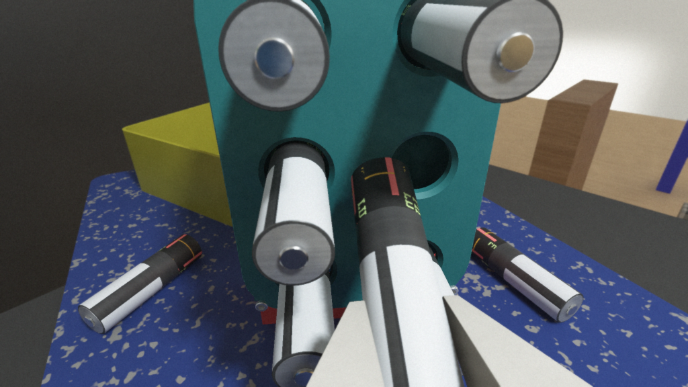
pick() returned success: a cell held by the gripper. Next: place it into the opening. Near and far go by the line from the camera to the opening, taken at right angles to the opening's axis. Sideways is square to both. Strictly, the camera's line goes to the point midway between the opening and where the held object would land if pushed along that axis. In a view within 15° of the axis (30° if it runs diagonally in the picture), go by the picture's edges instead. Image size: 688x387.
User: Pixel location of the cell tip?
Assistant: (380, 178)
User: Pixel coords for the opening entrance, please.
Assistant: (422, 167)
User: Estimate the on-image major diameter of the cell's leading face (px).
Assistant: 59 px
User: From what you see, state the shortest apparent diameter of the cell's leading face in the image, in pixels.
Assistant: 41 px
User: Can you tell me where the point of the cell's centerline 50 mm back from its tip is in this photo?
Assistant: (409, 342)
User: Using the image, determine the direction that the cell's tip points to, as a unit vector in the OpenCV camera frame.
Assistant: [-0.06, -0.74, 0.67]
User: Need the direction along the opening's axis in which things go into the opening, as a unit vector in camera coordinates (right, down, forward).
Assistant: [-0.10, -0.48, 0.87]
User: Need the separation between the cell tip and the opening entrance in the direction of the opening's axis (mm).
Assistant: 7.7 mm
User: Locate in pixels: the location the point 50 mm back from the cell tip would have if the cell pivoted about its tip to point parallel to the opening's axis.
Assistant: (428, 295)
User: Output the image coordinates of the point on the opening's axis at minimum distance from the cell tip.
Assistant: (429, 177)
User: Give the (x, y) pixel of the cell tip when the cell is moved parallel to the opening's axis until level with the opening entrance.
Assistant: (375, 168)
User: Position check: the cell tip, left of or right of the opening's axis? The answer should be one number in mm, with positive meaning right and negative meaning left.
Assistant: -13.4
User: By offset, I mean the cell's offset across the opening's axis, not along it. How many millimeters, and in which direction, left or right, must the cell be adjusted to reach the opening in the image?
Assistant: 13.4 mm, right
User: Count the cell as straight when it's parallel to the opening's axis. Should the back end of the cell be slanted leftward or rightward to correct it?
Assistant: It should be slanted rightward.
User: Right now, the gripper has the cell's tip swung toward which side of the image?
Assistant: Right
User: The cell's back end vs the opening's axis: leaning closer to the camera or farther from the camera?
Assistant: Farther
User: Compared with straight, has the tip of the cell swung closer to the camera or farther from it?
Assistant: closer
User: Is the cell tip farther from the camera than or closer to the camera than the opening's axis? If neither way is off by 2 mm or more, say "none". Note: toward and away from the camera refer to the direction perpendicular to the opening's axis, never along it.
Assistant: Closer
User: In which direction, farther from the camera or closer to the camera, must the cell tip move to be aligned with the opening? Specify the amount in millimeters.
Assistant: Farther, 8.0 mm
